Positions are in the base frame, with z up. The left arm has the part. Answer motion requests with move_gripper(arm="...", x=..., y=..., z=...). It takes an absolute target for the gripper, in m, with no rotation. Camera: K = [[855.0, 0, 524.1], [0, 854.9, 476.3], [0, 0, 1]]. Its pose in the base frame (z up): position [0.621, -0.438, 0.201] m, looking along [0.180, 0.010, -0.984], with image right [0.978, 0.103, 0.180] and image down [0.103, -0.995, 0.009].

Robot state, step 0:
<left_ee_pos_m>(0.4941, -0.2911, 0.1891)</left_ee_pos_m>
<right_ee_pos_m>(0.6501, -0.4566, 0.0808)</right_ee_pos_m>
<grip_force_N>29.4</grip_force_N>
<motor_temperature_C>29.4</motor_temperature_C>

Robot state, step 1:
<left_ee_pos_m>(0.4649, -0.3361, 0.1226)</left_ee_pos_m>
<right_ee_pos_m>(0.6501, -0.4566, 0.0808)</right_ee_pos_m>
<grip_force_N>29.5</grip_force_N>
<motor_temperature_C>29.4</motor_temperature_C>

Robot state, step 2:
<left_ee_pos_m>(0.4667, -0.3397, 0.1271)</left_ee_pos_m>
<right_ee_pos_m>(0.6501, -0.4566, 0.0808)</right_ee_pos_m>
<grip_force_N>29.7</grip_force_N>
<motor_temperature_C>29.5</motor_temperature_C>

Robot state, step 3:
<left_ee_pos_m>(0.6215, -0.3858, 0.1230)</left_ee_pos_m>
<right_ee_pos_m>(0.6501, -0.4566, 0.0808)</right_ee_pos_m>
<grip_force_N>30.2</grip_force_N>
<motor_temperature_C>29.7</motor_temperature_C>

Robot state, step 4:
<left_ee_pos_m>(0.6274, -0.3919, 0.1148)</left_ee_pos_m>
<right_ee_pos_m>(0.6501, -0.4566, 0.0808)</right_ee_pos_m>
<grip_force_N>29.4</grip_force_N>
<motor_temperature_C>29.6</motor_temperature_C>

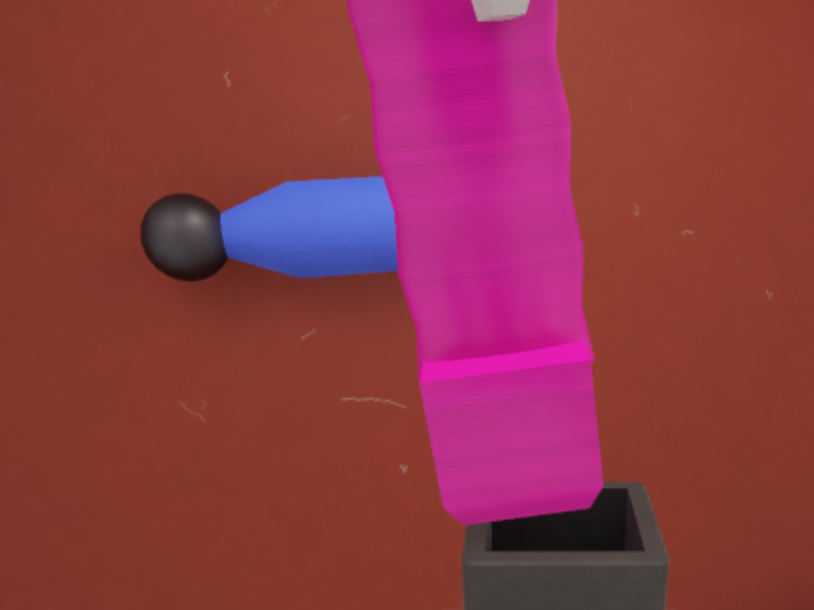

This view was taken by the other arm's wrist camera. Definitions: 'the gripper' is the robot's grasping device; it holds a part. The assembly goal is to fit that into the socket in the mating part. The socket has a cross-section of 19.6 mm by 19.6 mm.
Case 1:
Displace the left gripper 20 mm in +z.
move_gripper(arm="left", x=0.6274, y=-0.3919, z=0.1348)
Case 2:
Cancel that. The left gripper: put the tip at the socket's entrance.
move_gripper(arm="left", x=0.6338, y=-0.3951, z=0.1103)
